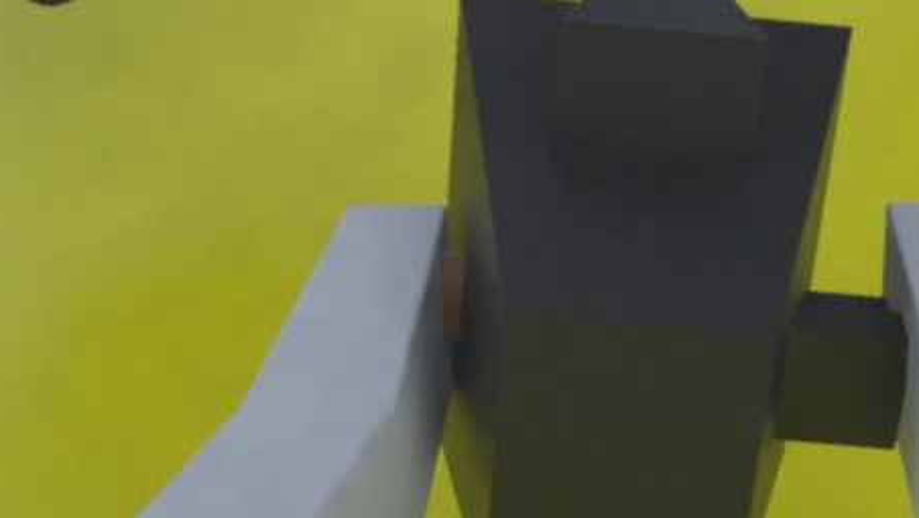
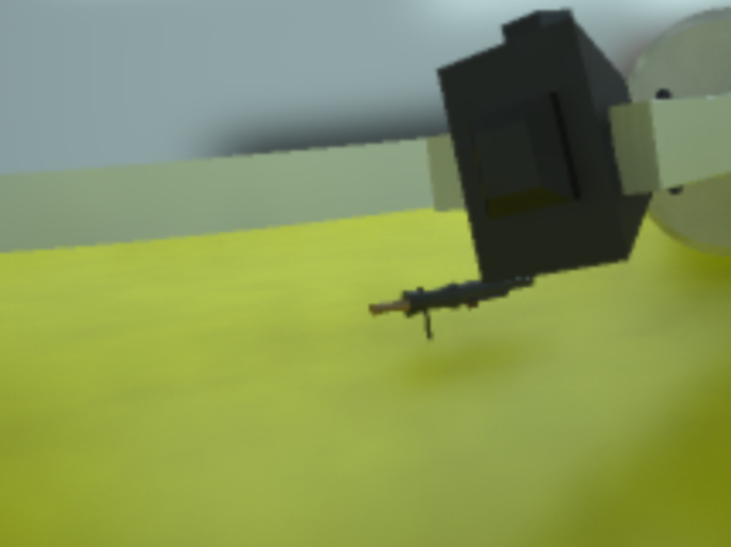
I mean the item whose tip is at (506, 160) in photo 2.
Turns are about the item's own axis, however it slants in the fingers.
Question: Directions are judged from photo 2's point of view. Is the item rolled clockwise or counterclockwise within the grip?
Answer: counterclockwise
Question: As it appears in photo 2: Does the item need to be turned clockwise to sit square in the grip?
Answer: yes
